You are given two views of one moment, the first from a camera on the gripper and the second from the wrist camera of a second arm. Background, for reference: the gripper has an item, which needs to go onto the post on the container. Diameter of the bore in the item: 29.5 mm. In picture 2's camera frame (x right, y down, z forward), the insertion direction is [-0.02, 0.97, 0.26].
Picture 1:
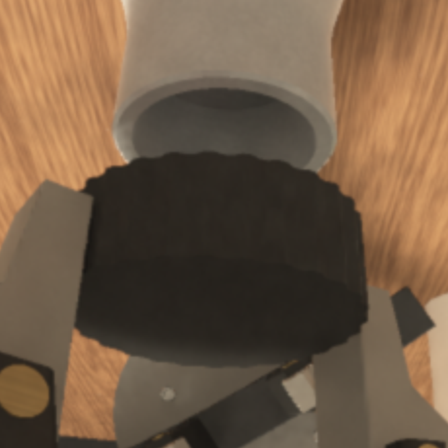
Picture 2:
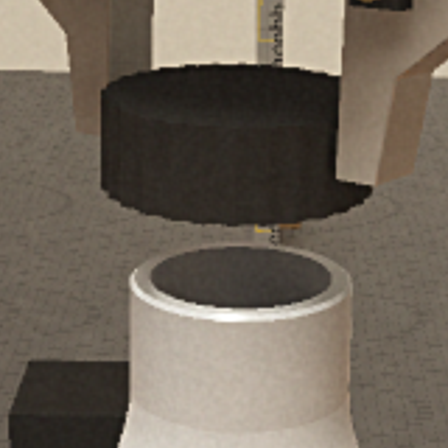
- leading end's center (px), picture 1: (214, 230)
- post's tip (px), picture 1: (224, 144)
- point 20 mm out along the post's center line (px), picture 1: (217, 291)
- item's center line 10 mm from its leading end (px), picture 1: (211, 308)
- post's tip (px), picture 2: (241, 276)
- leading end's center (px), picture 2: (237, 183)
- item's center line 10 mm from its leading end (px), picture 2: (238, 105)
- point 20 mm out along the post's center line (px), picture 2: (243, 121)
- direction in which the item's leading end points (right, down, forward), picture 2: [-0.02, 0.97, 0.26]
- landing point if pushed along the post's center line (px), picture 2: (236, 276)
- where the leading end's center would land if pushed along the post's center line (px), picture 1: (218, 145)

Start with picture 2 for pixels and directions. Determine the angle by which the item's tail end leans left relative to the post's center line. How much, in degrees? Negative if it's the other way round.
0

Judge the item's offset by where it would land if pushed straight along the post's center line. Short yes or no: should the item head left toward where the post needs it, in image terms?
No

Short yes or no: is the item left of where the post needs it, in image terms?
Yes

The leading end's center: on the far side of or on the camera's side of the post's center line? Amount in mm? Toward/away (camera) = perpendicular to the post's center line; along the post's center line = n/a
0.1 mm to the camera's side
